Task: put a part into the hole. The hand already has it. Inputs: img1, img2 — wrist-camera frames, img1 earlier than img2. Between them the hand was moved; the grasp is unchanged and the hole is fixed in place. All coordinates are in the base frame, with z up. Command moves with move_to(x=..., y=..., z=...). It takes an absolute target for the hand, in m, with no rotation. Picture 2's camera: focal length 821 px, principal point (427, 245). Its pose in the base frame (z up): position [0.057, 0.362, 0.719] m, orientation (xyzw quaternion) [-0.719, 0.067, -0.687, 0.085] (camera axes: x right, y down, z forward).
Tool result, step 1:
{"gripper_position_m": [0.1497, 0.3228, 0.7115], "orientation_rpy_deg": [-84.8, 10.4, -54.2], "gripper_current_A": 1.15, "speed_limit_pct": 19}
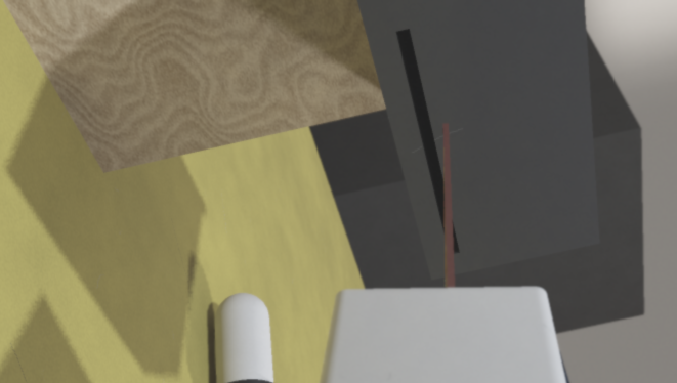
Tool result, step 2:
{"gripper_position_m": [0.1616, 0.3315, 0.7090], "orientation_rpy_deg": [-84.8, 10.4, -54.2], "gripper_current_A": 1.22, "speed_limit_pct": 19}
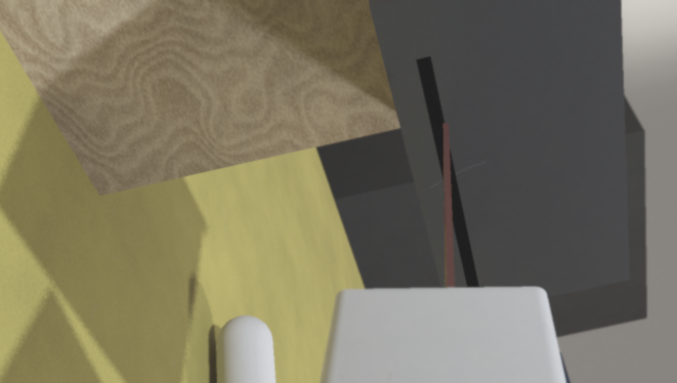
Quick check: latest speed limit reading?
19%

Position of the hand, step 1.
[0.1497, 0.3228, 0.7115]
